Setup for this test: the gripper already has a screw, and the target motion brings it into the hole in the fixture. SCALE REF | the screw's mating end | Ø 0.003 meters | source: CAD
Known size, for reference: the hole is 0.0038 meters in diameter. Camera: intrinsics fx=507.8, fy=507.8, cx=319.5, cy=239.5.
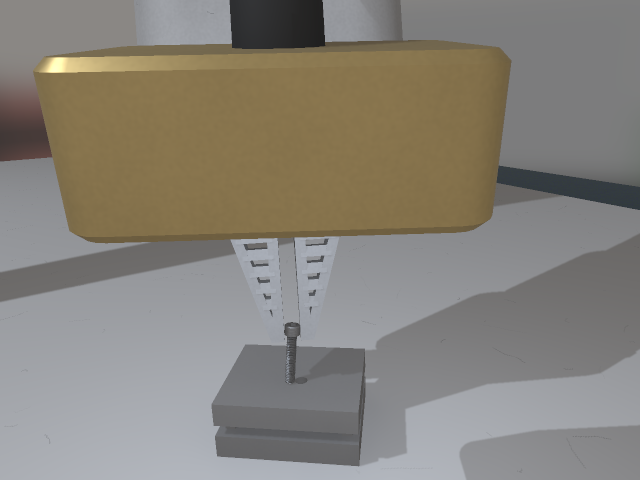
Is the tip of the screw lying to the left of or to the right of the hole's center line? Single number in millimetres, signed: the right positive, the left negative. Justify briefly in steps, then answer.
Lower end at (289,381), hole at (301,380)
Gap along the axis ≈ 0.3 mm
Pushed straight in, it lands at (289,382)
Its miss has a component of 11.4 px to the left
Scale that way ≈ 3.39 px/mm
Offset = 11.4 / 3.39 = 3.4 mm
Answer: -3.4
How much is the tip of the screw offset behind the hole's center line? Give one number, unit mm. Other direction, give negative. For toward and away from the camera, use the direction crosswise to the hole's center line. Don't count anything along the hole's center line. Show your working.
Lower end at (289,381), hole at (301,380)
Gap along the axis ≈ 0.3 mm
Pushed straight in, it lands at (289,382)
Its miss has a component of 1.3 px toward the viewer
Scale that way ≈ 1.87 px/mm
Offset = 1.3 / 1.87 = 0.7 mm
Answer: -0.7
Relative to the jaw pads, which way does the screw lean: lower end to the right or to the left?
Left
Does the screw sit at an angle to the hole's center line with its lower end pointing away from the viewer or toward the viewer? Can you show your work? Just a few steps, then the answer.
If it were straight, the screw would be seen about 58° from end-on
It's seen about 64° from end-on
Its top leans 64 - 58 = 6° away from the viewer, so its lower end points toward the viewer
Answer: Toward
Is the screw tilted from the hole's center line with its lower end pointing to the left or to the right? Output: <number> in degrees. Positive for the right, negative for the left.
-6
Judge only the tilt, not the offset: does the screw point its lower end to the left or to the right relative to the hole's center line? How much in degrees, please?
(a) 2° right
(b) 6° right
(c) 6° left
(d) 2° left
c
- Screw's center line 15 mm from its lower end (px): (292,333)
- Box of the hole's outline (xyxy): [294, 377, 307, 384]
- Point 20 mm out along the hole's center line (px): (298,319)
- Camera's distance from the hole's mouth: 15.6 cm
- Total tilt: 8°
